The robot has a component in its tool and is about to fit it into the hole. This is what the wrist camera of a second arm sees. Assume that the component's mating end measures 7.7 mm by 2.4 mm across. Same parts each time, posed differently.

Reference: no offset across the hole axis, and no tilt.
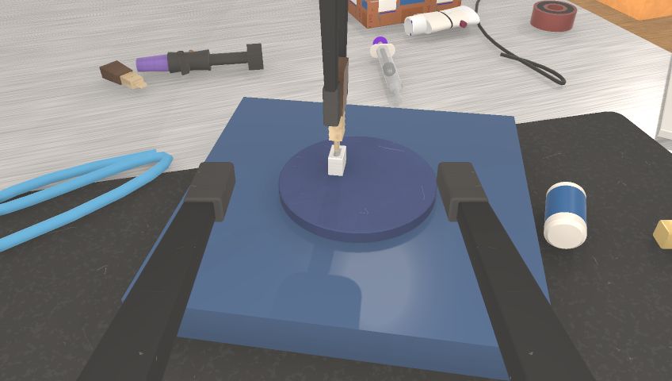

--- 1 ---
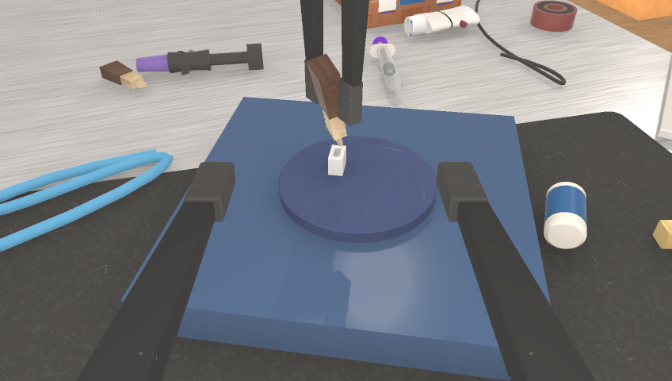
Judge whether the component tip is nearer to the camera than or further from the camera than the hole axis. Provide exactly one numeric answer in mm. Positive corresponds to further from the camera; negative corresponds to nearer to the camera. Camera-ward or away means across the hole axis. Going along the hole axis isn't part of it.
-9.2
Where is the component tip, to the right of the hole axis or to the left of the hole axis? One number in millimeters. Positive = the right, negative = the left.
1.0
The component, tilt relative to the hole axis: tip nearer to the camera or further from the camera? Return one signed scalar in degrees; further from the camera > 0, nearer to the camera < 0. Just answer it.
13
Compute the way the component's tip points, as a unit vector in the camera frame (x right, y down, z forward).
[0.15, 0.61, 0.78]

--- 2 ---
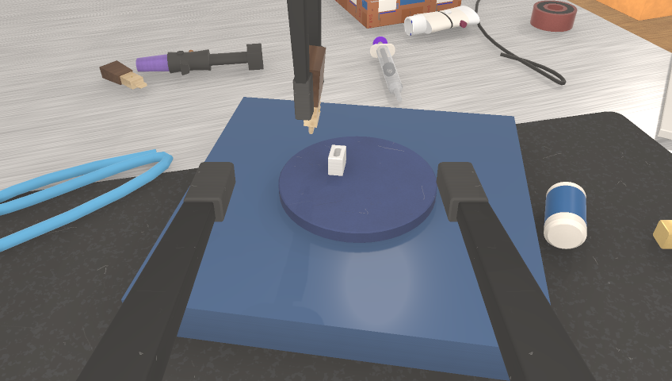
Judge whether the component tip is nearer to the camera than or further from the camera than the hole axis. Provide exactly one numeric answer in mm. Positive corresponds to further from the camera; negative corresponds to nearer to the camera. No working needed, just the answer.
2.8
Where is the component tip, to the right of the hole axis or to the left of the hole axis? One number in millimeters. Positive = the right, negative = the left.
-13.3
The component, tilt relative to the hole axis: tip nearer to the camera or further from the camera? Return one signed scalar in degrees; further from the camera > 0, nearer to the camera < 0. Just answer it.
16
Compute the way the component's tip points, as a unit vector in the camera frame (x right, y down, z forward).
[-0.04, 0.58, 0.81]

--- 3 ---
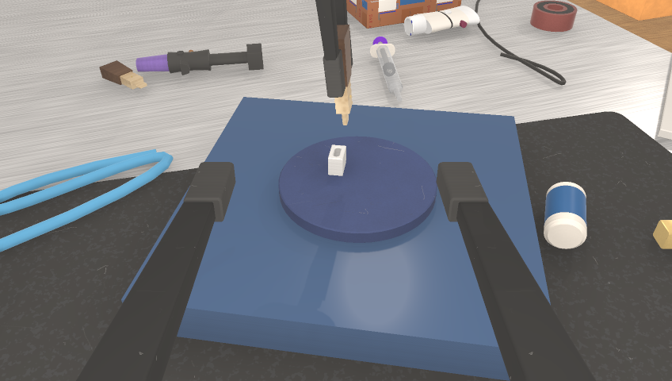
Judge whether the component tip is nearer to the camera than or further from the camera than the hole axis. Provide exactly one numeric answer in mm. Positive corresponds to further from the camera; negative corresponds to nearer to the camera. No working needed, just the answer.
-0.3
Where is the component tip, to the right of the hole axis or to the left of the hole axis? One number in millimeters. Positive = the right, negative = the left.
4.7
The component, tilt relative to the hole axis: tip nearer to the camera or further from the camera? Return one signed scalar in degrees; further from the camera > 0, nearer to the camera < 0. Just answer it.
0
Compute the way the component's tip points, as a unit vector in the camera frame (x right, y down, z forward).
[0.10, 0.78, 0.62]

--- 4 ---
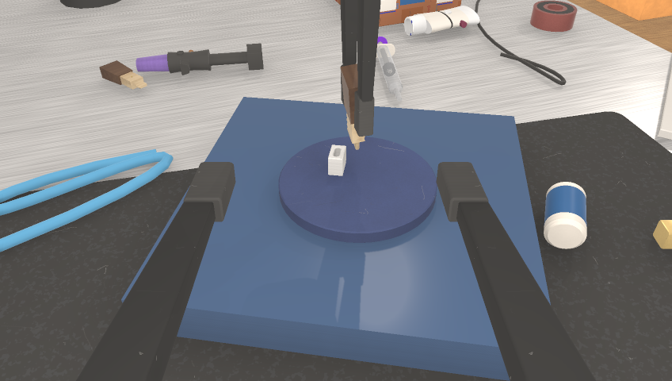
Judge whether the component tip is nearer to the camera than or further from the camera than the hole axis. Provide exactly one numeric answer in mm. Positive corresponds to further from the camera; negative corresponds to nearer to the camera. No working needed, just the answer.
4.5
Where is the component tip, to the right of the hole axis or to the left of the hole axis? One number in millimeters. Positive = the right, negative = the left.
10.4
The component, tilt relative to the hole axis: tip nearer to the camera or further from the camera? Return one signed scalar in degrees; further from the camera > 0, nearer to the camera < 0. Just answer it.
14
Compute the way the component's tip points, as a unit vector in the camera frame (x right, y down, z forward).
[0.05, 0.61, 0.79]

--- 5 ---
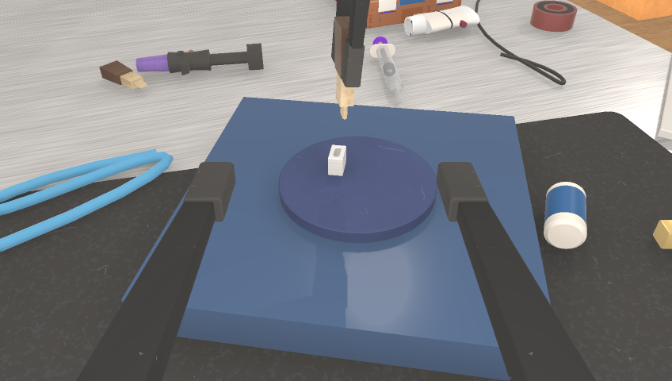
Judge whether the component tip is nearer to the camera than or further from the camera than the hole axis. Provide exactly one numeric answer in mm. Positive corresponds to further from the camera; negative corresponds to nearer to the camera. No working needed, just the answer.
-0.7
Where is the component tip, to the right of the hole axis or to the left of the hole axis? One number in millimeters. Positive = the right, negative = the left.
3.5
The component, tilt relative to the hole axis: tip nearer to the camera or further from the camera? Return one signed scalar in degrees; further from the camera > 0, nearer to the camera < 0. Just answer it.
-3
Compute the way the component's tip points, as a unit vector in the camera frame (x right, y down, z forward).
[-0.04, 0.82, 0.58]

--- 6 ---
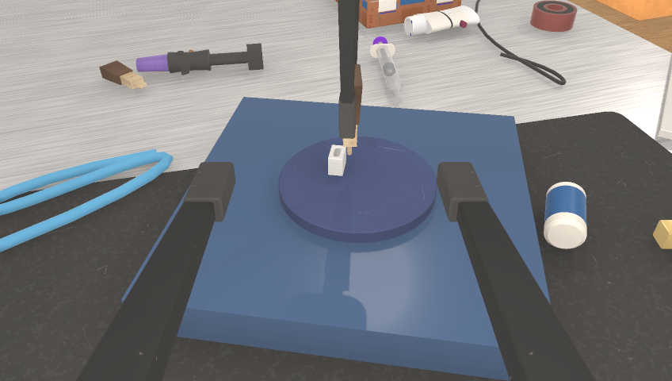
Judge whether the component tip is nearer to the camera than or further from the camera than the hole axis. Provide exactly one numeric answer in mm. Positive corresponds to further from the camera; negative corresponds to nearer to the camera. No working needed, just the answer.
-3.9
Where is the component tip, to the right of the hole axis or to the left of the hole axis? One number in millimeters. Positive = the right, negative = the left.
6.5
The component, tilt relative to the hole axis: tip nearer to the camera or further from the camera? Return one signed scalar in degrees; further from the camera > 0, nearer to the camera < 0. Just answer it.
10
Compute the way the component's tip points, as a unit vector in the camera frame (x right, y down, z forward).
[0.00, 0.67, 0.75]
